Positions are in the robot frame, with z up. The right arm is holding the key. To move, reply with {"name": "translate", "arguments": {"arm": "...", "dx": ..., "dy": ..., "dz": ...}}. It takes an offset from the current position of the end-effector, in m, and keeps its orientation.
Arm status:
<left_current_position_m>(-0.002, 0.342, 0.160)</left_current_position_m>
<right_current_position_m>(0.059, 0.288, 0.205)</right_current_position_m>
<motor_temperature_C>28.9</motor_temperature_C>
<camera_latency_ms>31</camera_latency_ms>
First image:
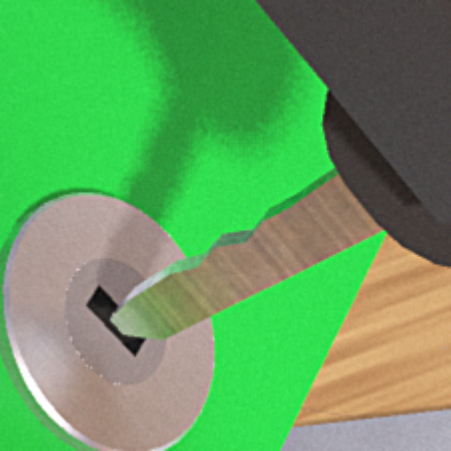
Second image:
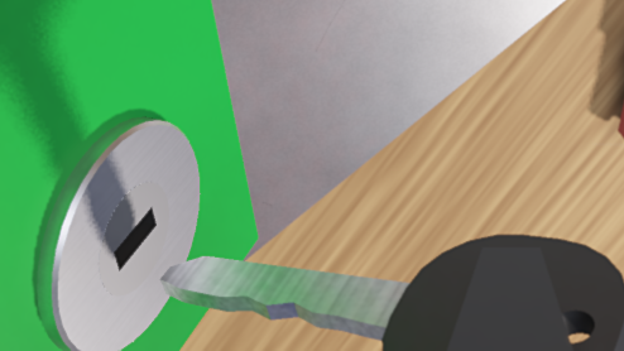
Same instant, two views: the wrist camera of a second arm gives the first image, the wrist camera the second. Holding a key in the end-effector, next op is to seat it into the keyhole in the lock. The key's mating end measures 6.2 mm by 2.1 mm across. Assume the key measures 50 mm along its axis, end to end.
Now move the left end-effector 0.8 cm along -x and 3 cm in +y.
{"name": "translate", "arguments": {"arm": "left", "dx": -0.008, "dy": 0.030, "dz": 0.000}}
